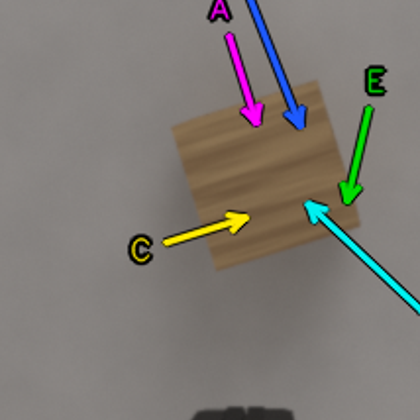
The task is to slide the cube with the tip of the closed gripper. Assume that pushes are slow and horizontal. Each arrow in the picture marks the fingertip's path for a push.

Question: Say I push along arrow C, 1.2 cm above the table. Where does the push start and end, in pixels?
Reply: From (165, 242) to (245, 217)

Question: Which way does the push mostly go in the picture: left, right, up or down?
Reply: right

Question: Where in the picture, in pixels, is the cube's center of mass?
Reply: (270, 168)

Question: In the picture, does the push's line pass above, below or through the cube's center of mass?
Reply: Below it

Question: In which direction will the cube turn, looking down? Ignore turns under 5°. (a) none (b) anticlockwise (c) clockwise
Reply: b
